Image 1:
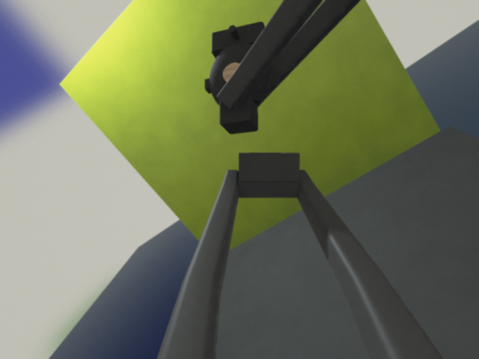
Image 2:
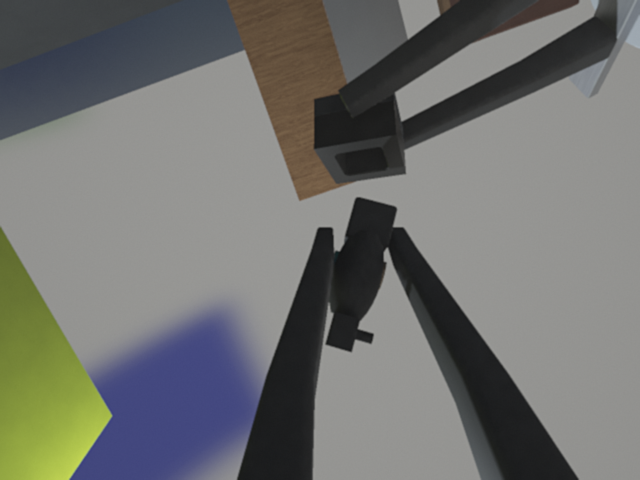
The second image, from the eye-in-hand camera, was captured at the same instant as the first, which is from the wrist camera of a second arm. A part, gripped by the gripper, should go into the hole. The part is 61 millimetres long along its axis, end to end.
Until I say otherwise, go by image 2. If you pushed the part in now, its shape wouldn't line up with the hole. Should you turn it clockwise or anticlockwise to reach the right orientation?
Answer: Turn it anticlockwise.

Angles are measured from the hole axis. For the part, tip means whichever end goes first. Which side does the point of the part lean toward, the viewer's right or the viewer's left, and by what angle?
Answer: The viewer's right, 16°

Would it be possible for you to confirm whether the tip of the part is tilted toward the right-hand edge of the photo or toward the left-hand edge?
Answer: It is tilted toward the right-hand edge.

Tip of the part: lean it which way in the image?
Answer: Left

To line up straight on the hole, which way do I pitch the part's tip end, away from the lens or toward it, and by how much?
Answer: Away from the lens, 4°

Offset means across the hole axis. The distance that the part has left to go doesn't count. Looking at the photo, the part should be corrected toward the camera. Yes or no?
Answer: Yes

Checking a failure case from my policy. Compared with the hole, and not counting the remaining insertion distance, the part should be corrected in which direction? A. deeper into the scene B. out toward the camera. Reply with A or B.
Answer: B

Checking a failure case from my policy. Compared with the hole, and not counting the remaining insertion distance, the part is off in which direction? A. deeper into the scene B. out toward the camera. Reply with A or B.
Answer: A

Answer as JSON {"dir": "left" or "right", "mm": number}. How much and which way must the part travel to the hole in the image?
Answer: {"dir": "left", "mm": 4}

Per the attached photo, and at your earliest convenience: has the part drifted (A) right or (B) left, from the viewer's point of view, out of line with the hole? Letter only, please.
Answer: A

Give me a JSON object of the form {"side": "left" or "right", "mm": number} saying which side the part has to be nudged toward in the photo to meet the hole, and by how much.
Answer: {"side": "left", "mm": 4}
